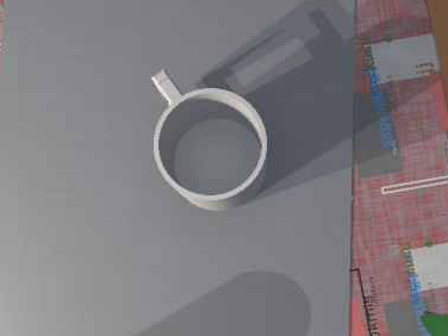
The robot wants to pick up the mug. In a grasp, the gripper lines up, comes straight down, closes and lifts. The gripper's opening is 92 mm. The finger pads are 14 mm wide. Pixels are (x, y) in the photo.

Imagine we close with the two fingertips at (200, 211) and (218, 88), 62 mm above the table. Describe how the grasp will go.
It's held firmly, and lifts cleanly.
